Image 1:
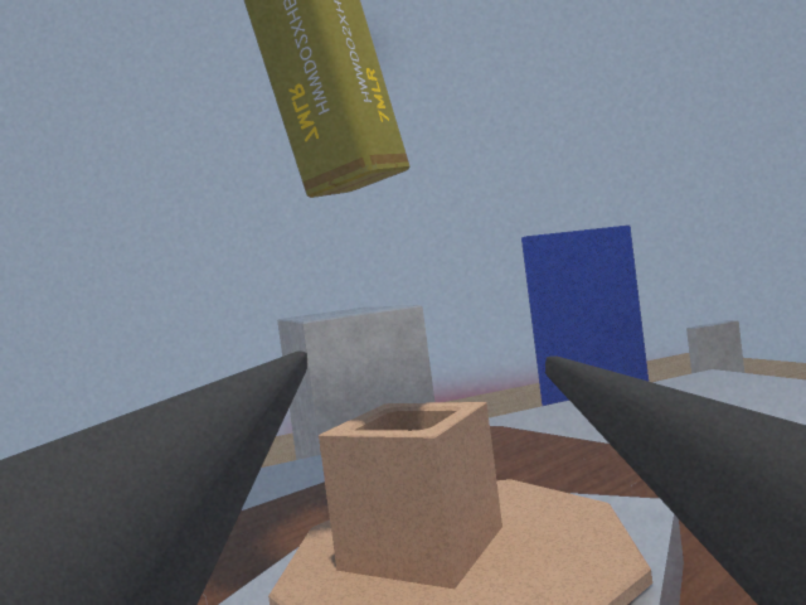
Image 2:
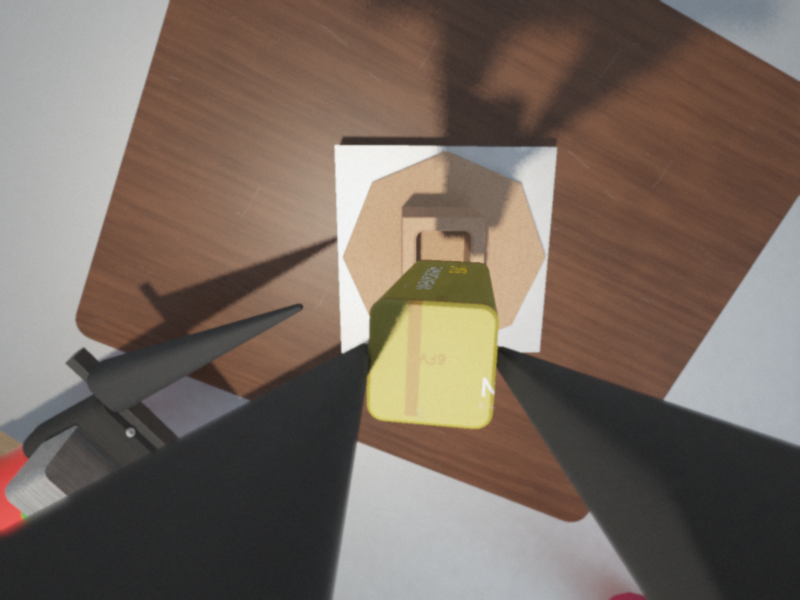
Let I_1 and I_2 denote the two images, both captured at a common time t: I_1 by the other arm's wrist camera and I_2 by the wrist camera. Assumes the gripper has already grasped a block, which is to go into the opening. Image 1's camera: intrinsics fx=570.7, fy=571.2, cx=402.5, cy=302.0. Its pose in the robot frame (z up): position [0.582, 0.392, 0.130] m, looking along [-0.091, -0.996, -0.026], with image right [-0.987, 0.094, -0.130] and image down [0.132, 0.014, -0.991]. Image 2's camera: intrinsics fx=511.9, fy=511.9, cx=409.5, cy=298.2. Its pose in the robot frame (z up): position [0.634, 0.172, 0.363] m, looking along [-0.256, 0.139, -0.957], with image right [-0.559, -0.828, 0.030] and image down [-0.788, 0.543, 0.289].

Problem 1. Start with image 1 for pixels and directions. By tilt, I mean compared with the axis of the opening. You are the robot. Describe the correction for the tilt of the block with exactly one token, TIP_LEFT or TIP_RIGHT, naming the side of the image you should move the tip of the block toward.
TIP_LEFT
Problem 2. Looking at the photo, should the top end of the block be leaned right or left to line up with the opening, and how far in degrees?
Right, 10°
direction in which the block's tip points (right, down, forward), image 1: [0.29, 0.95, 0.11]
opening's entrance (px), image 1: (406,417)
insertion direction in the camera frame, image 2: [-0.03, -0.29, 0.96]
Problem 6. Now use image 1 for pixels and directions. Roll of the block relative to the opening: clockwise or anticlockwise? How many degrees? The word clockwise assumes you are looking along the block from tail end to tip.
1 degree clockwise
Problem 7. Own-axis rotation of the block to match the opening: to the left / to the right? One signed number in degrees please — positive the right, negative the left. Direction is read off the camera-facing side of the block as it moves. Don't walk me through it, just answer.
1
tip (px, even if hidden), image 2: (449,298)
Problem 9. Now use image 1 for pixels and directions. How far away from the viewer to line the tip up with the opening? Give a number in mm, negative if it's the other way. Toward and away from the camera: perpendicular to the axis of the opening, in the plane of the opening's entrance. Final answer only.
3.4
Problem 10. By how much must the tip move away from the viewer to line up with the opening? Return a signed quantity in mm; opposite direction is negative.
3.4
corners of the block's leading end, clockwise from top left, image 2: (415,260), (487,264), (483,335), (412,330)
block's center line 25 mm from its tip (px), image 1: (338,114)
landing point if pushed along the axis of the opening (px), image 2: (433,253)
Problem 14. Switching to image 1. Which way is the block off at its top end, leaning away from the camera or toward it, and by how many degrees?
Toward the camera, 5°
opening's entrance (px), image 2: (443,258)
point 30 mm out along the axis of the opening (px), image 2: (448,271)
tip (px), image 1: (360,183)
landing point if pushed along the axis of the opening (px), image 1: (391,421)
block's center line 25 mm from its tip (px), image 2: (445,311)
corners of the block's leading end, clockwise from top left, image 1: (306,198), (371,173), (411,169), (350,192)
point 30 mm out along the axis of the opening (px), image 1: (395,336)
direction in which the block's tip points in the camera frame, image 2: [0.13, -0.18, 0.97]
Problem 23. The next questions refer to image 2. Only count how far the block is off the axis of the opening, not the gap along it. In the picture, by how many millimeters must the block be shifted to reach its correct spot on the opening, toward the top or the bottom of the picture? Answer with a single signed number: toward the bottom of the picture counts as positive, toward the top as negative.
+2.9 mm
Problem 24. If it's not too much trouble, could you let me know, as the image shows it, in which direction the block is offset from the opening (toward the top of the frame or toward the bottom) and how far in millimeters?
Toward the top of the frame, 2.9 mm
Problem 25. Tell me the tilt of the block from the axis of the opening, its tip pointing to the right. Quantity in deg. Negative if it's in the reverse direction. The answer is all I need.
9
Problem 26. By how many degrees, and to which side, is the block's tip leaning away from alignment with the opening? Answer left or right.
9 degrees, right
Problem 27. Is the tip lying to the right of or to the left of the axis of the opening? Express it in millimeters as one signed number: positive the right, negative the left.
-5.6
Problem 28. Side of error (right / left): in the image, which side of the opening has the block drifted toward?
Left
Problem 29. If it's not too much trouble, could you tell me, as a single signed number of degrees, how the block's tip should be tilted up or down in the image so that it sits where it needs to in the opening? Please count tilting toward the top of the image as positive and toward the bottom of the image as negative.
+6°
